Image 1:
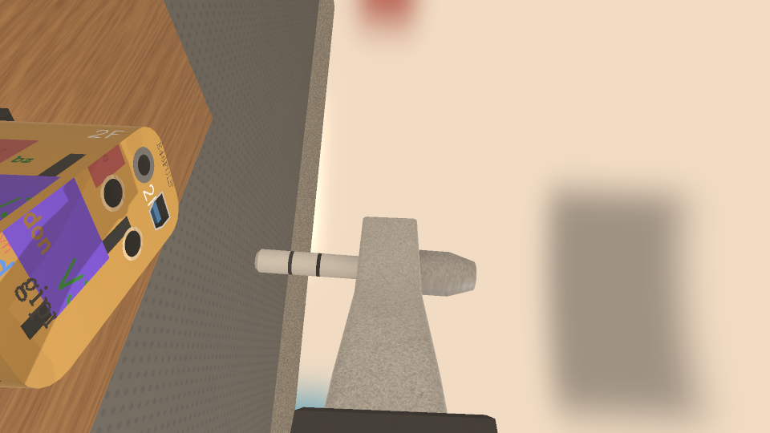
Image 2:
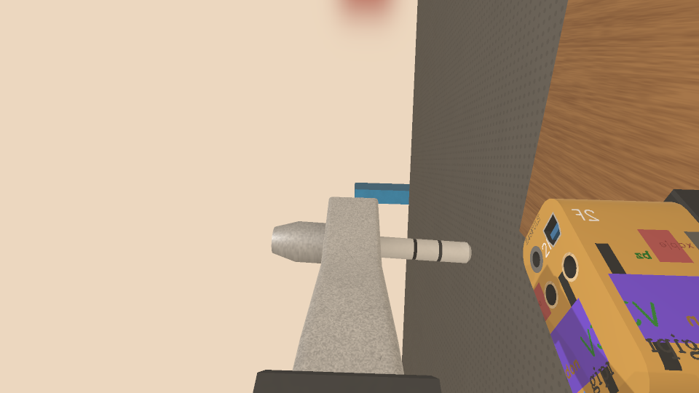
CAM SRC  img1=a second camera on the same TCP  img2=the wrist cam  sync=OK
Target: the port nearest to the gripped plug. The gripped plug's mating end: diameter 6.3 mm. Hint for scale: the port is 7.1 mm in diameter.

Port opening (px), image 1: (132, 243)
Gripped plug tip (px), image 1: (257, 260)
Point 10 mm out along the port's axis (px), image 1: (170, 245)
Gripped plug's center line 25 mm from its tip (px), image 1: (348, 266)
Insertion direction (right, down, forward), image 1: [-1.00, -0.04, 0.00]
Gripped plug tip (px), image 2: (468, 252)
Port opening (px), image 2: (569, 266)
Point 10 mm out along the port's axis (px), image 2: (537, 265)
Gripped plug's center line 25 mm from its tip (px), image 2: (387, 247)
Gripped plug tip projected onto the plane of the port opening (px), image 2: (575, 256)
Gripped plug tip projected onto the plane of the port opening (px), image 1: (139, 255)
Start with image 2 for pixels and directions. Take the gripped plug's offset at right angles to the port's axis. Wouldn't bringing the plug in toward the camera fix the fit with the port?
No
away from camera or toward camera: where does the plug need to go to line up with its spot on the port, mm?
away from camera, 3 mm
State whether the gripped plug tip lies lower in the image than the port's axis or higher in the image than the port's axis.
Higher
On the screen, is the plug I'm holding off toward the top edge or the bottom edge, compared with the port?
top
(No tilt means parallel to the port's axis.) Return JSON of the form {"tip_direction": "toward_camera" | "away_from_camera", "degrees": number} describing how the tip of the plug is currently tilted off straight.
{"tip_direction": "away_from_camera", "degrees": 2}
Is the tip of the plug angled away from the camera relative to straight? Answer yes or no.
yes
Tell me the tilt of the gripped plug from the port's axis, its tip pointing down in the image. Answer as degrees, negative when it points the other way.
2
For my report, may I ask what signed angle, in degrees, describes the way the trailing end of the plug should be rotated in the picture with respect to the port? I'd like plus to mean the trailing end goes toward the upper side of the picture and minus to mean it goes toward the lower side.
-2°
